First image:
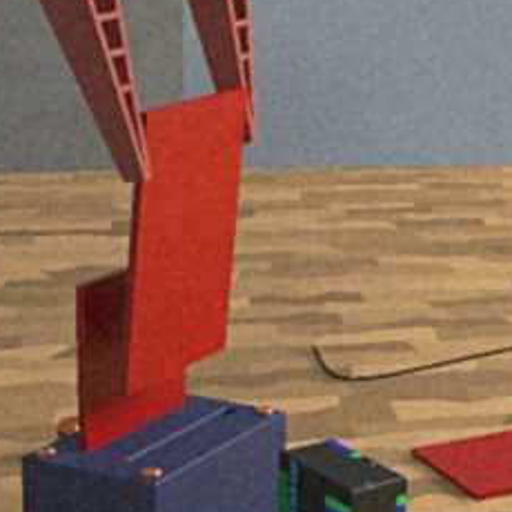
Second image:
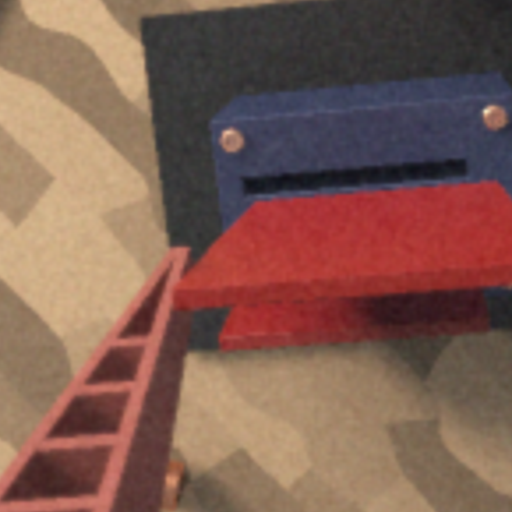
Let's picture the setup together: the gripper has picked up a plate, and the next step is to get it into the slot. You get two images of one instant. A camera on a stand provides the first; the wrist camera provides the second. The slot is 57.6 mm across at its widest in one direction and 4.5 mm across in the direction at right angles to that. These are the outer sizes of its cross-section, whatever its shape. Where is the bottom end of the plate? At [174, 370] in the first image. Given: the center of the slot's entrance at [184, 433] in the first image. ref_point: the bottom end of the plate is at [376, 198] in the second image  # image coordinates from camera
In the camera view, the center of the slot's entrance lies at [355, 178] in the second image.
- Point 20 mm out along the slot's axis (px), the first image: [184, 378]
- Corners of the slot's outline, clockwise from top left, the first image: [127, 459], [226, 407], [236, 409], [138, 462]
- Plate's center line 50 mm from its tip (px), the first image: [185, 230]
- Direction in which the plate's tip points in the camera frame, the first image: [-0.14, 0.96, 0.24]
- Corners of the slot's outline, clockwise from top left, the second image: [243, 179], [467, 160], [468, 177], [245, 196]
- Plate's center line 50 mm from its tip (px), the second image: [370, 234]
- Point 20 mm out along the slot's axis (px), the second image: [351, 196]
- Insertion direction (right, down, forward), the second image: [0.08, -0.18, 0.98]
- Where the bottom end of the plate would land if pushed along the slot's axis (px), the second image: [378, 175]
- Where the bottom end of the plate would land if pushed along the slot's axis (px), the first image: [174, 439]
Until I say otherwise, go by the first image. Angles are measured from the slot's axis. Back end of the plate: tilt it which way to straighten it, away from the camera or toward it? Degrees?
Away from the camera, 4°
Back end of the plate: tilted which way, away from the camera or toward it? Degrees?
Toward the camera, 4°
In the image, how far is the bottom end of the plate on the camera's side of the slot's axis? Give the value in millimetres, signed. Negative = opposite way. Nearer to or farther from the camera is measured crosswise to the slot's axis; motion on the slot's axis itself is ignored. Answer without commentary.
5
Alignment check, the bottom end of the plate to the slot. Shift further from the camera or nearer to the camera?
Further
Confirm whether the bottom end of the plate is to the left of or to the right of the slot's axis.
Left
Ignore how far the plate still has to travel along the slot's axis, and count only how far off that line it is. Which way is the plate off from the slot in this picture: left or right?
left
